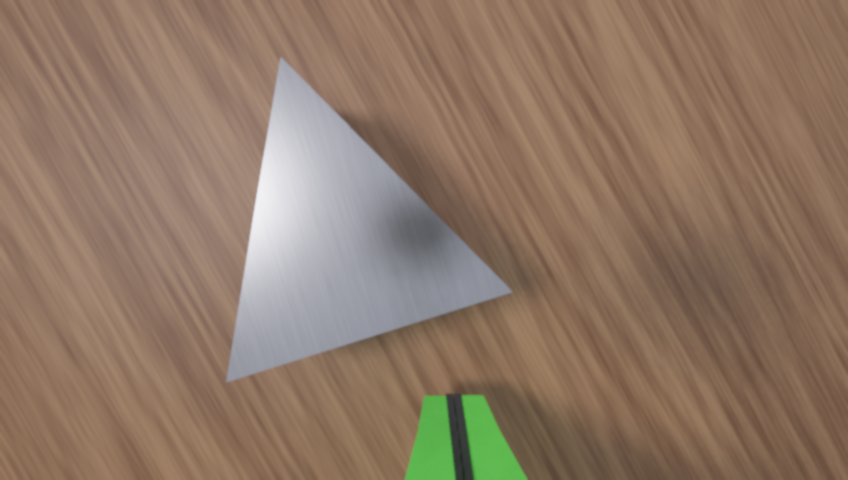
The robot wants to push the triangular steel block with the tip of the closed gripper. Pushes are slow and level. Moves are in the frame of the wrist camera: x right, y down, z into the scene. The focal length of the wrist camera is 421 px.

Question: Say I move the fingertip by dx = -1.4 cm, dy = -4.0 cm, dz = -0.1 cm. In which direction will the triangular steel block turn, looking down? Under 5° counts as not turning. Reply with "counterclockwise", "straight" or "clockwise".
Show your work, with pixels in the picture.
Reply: The push goes from [452, 407] to [403, 263].
In the picture, it goes mostly up.
The center of mass is at [354, 242].
The push's line passes right of the center of mass.
Pushing up, right of the center of mass, turns it counterclockwise.
Answer: counterclockwise

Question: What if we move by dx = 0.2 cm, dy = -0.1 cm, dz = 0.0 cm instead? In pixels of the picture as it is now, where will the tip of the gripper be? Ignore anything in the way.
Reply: [459, 405]

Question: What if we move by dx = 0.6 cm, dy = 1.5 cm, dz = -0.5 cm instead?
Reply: [477, 468]

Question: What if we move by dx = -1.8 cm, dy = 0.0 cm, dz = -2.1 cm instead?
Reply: [382, 444]
